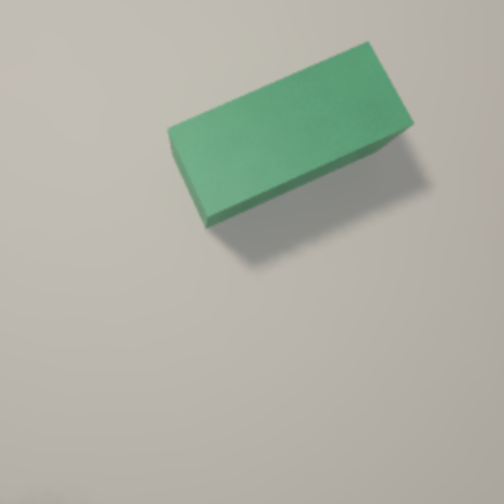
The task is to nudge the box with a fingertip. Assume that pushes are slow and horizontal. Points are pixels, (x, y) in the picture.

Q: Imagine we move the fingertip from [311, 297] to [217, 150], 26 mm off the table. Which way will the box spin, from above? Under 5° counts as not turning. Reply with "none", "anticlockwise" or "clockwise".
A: clockwise
